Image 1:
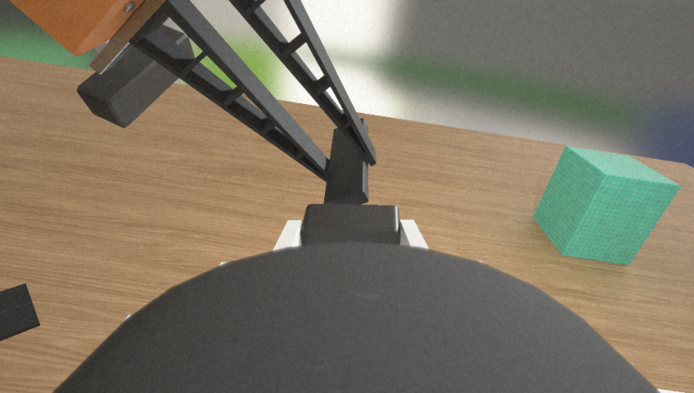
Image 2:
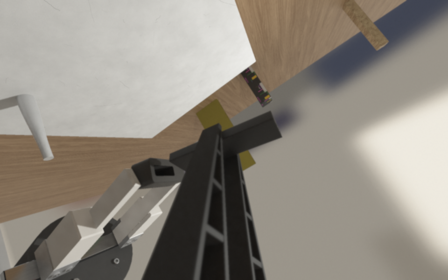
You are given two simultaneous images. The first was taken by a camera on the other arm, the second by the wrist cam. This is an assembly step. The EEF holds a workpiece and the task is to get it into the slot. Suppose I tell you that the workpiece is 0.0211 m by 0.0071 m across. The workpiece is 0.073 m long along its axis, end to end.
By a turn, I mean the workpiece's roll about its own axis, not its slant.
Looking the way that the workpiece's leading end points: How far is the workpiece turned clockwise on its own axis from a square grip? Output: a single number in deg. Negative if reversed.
-12
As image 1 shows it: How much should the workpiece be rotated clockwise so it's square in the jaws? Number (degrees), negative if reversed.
-12
